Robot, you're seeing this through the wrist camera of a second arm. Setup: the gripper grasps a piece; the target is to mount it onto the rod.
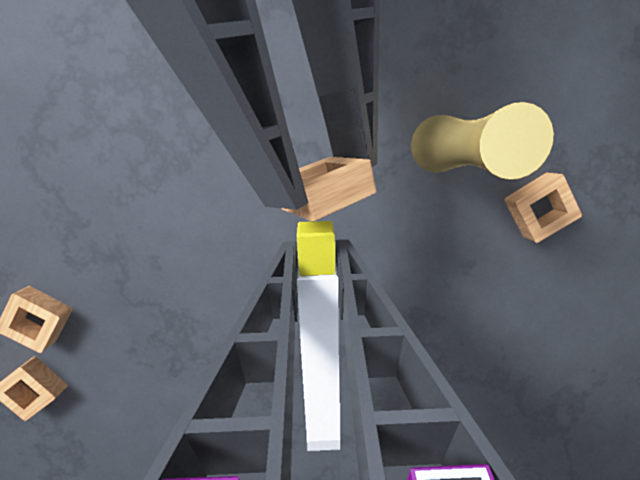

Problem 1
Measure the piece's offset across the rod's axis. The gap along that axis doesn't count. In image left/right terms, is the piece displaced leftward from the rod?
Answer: No
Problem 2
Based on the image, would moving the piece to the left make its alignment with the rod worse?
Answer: No
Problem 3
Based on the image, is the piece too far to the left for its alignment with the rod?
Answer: No
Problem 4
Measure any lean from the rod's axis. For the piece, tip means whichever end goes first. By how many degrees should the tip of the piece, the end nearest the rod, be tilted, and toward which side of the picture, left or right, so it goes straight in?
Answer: 13° to the left
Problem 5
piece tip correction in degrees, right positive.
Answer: -13
